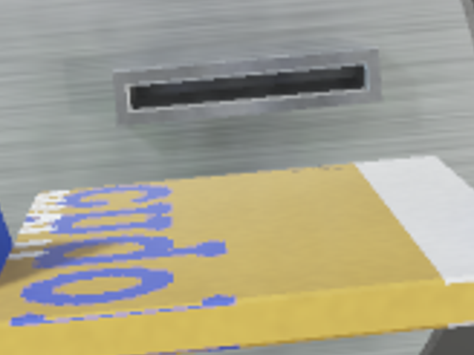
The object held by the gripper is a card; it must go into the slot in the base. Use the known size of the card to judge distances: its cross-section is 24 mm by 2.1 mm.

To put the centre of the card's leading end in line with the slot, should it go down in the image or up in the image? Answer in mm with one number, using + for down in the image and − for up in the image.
0.6
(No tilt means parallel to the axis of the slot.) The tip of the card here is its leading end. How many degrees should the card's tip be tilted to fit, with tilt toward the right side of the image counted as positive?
1.8°
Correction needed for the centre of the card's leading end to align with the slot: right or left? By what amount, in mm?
Right, 1.9 mm
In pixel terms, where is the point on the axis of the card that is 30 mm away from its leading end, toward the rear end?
(271, 309)
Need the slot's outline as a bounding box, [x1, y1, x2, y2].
[128, 65, 366, 110]
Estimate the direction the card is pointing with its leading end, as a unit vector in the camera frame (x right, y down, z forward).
[-0.07, -0.17, 0.98]
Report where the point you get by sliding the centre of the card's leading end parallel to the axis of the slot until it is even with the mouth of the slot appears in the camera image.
(229, 82)
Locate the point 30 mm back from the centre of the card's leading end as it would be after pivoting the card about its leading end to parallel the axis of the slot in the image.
(249, 307)
